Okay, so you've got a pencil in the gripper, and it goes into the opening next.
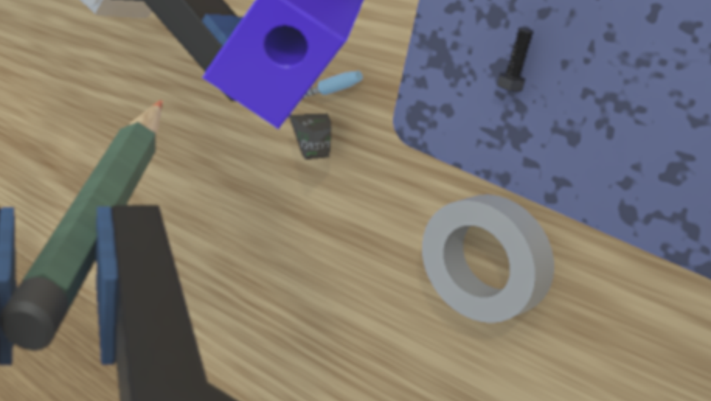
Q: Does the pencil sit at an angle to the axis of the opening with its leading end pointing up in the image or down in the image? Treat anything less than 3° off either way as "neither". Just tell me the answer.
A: neither
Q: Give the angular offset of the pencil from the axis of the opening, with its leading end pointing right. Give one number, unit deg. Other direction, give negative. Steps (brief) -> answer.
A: Leading end at [160, 101]
50 mm back along its center line: [95, 211]
If it were straight, that would be at [75, 213]
The difference has a component of 19.5 px right
At about 5.3 px/mm, that's 19.5 / 5.3 = 3.7 mm
Its back end leans asin(3.7 / 50) = 4° that way, so its leading end points left
Answer: -4
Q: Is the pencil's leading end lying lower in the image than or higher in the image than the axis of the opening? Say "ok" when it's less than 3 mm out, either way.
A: lower
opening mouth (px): [285, 46]
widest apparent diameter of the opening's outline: 45 px
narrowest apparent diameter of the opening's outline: 40 px
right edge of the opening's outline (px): [307, 49]
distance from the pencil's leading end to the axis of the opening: 30.9 mm
